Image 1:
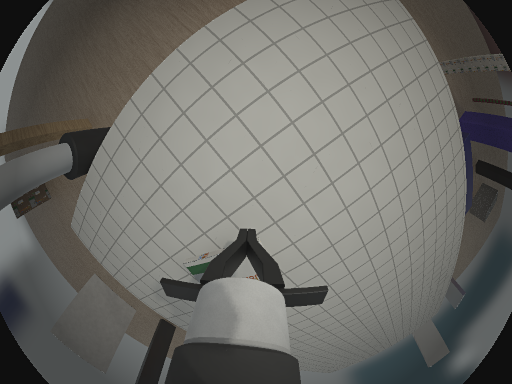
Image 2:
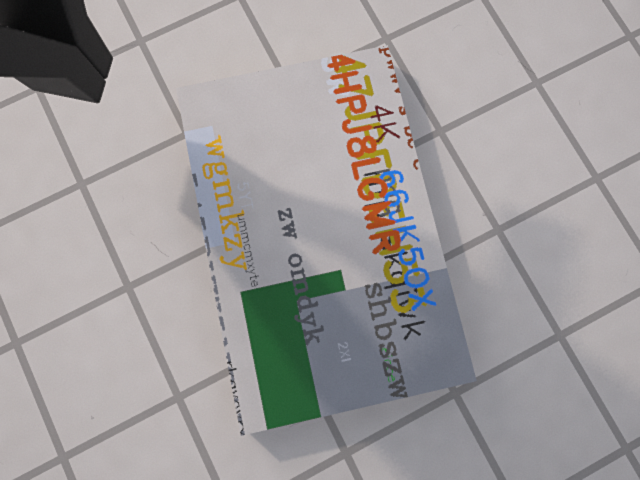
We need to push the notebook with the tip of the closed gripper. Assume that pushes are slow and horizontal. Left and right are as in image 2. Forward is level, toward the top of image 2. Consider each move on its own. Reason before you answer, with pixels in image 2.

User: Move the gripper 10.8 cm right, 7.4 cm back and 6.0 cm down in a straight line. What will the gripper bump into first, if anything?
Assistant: Path of the gripper's tip: (72, 73) to (376, 303)
Height above the table: 3.7 cm to -2.3 cm
After 6.3 cm, a finger hits the notebook at (247, 215).
Answer: The notebook

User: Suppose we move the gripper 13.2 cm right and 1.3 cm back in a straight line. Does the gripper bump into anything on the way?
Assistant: Path of the gripper's tip: (72, 73) to (467, 111)
Height above the table: 3.7 cm to 3.7 cm
Nothing is in the way.
Answer: No.

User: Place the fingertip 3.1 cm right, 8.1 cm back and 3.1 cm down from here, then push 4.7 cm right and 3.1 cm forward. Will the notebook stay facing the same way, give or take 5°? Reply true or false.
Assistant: Center of mass: (319, 230)
Path: (178, 319) to (306, 235)
Looking along the push, its line passes 0.1 cm left of the center of mass.
That leaves almost no lever to turn it.
Answer: true

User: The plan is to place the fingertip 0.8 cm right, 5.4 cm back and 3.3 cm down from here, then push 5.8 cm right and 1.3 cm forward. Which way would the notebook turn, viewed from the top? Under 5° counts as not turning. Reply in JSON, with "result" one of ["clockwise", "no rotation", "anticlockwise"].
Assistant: Center of mass: (319, 230)
Path: (122, 246) to (276, 213)
Looking along the push, its line passes 1.0 cm left of the center of mass.
Pushing on the left turns it clockwise.
Answer: {"result": "clockwise"}

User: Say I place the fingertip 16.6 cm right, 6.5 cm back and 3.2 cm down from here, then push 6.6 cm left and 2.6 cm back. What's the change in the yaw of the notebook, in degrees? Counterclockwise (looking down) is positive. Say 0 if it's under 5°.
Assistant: Center of mass: (319, 230)
Path: (537, 275) to (362, 345)
Looking along the push, its line passes 4.6 cm left of the center of mass.
Pushing on the left turns it clockwise.
Answer: -29

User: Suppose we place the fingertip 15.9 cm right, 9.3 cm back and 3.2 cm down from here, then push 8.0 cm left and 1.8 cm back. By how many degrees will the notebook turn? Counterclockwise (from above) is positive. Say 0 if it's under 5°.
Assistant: Center of mass: (319, 230)
Path: (526, 350) to (310, 400)
Looking along the push, its line passes 6.0 cm left of the center of mass.
Pushing on the left turns it clockwise.
Answer: -39
